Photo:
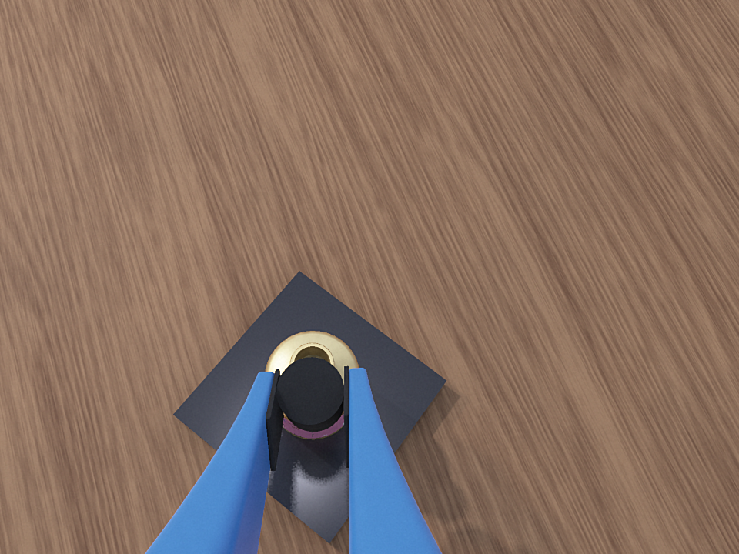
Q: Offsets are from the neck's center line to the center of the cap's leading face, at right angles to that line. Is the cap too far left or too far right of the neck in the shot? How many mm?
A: Right, 1.0 mm
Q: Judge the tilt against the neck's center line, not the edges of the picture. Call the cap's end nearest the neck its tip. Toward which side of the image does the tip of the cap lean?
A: Right
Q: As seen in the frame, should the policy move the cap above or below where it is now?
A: Above
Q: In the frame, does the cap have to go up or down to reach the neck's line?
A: It has to go up in the frame.
